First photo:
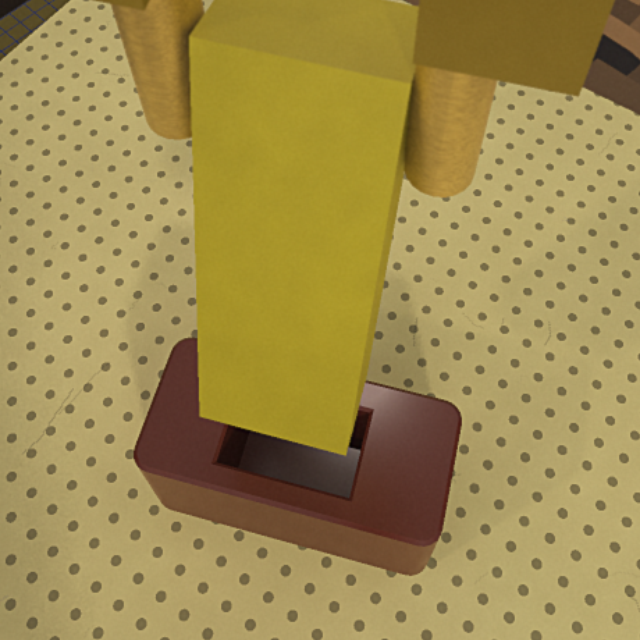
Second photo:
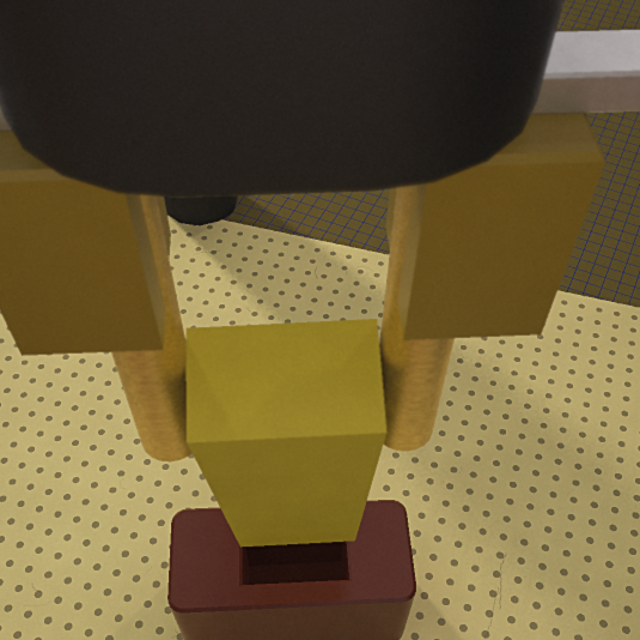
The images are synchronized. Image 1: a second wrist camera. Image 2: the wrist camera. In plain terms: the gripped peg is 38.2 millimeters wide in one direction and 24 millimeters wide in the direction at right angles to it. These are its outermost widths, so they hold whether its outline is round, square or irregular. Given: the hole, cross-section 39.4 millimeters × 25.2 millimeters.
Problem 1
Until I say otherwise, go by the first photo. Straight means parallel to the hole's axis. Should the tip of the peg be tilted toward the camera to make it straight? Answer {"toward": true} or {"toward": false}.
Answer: {"toward": false}
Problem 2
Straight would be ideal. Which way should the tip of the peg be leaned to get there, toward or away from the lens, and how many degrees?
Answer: Away from the lens, 14°
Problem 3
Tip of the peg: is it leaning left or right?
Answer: Left.
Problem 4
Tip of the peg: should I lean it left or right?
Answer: Right.
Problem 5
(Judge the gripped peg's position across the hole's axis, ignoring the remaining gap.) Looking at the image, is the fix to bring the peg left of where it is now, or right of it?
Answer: The fix is to bring it right.
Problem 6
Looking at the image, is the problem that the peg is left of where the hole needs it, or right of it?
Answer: It's left of it.
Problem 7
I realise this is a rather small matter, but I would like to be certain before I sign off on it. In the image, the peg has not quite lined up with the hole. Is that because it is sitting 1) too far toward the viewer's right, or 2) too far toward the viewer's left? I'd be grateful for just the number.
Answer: 2
